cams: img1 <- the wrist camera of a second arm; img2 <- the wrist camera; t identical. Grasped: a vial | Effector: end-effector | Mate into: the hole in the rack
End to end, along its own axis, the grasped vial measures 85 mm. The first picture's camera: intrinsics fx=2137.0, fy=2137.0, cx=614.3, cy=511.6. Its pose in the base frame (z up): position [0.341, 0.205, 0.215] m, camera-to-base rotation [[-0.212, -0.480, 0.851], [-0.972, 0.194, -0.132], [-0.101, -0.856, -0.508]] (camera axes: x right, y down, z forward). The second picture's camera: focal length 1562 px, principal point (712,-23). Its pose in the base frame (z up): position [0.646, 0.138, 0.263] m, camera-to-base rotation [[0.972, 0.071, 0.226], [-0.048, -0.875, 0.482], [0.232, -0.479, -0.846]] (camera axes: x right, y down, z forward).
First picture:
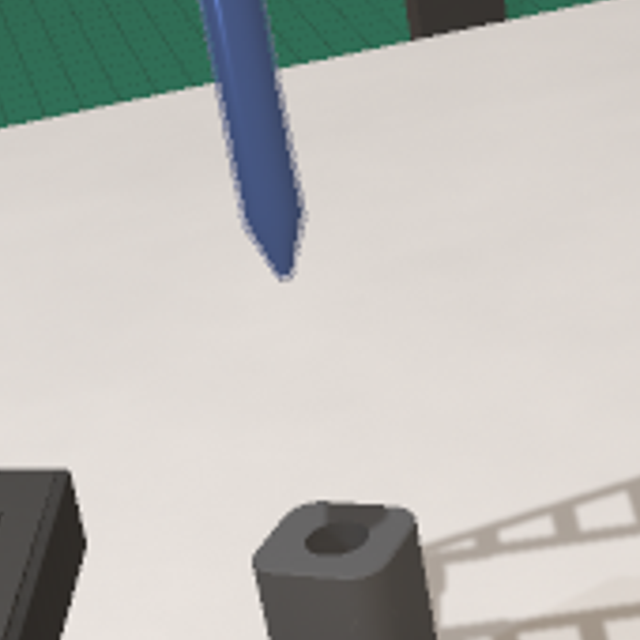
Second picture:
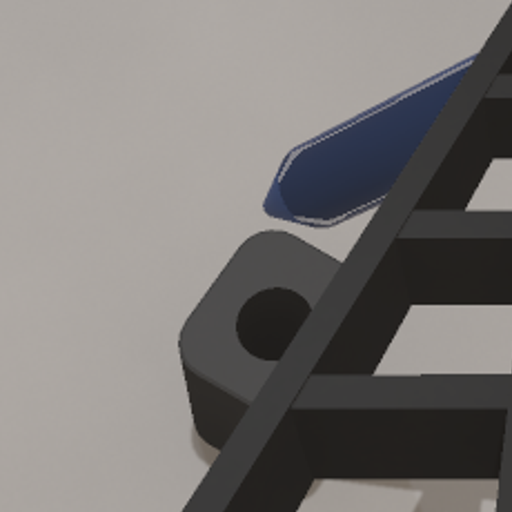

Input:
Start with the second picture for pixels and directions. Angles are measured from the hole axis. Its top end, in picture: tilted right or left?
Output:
right
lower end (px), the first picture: (285,279)
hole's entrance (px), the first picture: (337,538)
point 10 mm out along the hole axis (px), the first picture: (326,484)
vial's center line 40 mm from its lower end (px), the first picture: (235,18)
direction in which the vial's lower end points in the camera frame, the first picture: [0.19, 0.98, -0.04]
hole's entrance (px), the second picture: (275,323)
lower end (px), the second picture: (272,206)
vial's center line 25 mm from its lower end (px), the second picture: (405,142)
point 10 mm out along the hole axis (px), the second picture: (274,302)
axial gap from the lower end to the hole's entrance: 45.6 mm
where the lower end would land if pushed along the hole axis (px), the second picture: (274,323)
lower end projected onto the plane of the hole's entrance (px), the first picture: (336,538)
